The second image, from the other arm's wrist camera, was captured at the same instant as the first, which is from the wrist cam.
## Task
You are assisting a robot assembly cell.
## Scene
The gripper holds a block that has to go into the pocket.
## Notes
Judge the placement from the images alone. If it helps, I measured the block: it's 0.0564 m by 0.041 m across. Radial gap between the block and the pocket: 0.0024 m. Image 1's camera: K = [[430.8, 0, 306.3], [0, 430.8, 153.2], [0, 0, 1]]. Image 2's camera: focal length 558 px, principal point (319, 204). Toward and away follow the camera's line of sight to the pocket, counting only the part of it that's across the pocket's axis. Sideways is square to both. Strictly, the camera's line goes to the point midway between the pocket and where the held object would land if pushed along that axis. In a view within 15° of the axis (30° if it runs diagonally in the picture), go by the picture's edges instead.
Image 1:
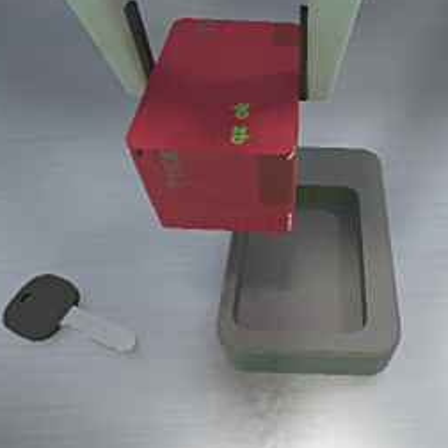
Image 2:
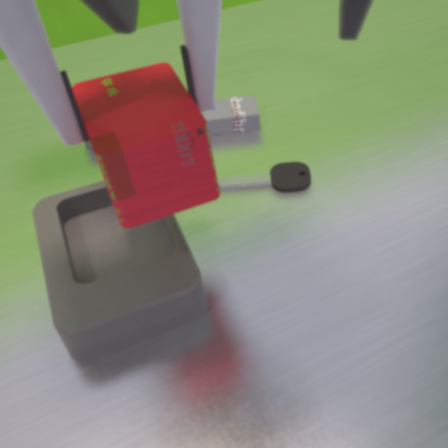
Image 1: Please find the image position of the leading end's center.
(237, 158)
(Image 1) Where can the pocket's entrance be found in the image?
(302, 249)
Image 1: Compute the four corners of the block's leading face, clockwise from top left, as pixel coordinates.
(193, 100), (300, 105), (293, 233), (155, 227)
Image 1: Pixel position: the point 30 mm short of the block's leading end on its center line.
(227, 91)
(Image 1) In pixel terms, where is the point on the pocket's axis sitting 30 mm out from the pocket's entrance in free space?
(303, 202)
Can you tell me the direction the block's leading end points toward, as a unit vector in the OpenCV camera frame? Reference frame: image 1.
[-0.03, 0.66, 0.75]
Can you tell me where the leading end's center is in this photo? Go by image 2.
(156, 174)
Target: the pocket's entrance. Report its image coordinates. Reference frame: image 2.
(114, 225)
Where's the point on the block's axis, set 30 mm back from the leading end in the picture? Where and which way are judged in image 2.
(139, 116)
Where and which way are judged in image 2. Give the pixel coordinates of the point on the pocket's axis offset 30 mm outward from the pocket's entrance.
(97, 177)
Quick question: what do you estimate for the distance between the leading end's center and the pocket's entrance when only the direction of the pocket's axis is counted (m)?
0.0339 m
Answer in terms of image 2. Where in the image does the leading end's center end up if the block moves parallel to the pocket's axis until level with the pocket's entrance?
(170, 229)
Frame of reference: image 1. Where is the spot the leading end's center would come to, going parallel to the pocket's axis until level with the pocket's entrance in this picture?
(245, 214)
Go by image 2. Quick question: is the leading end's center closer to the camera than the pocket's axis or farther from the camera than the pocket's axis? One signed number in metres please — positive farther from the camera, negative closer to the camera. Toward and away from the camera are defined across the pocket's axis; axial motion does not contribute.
-0.0135
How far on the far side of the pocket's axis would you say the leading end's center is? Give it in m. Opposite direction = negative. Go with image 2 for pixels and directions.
-0.0135
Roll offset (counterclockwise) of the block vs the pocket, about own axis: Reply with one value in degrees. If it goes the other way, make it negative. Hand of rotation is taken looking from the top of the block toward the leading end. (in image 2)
0
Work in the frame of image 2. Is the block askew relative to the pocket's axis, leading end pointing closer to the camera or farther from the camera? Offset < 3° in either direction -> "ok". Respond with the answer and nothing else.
ok
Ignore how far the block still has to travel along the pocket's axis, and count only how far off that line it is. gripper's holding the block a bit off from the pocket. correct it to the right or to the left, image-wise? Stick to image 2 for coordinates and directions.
to the left
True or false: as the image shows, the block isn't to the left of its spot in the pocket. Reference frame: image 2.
True
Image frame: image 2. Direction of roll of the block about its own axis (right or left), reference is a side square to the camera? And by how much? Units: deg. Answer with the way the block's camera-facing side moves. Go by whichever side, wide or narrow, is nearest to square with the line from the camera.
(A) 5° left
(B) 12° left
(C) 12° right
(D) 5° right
D
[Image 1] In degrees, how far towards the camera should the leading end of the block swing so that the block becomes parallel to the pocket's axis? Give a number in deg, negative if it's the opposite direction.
1
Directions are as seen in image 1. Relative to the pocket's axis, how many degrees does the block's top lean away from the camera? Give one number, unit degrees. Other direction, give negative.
-1
